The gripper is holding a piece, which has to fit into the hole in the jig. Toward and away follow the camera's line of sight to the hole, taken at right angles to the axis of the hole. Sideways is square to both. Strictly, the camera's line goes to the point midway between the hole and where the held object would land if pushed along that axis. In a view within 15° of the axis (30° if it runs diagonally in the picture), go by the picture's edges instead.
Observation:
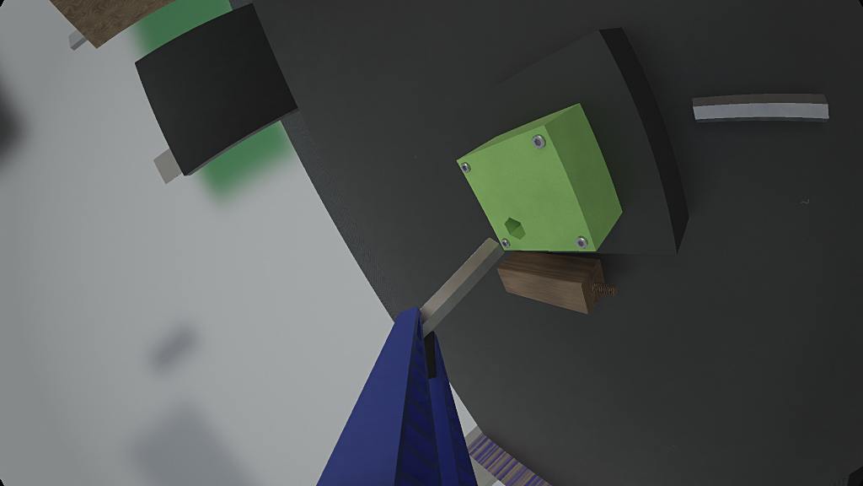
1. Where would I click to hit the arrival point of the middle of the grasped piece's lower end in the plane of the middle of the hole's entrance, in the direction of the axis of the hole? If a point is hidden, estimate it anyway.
(513, 229)

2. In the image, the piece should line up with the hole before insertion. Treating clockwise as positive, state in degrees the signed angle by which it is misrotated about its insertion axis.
+8°

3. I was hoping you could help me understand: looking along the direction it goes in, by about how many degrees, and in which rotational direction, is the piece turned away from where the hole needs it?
8° clockwise

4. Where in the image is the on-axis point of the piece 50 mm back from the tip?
(428, 316)

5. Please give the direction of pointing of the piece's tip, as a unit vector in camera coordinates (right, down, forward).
[0.70, -0.69, 0.19]

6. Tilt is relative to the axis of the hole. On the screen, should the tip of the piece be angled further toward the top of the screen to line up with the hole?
No

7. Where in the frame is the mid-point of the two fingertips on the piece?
(418, 325)

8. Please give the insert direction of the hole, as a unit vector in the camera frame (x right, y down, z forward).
[0.73, -0.56, 0.39]

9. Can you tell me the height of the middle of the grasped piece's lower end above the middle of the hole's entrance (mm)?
16 mm

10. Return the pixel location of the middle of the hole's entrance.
(514, 228)

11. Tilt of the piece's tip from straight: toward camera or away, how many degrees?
Toward, 13°

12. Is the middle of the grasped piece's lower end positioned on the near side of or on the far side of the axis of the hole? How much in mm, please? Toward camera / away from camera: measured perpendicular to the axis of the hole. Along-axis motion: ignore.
Far side, 2 mm

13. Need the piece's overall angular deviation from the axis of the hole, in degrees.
14°
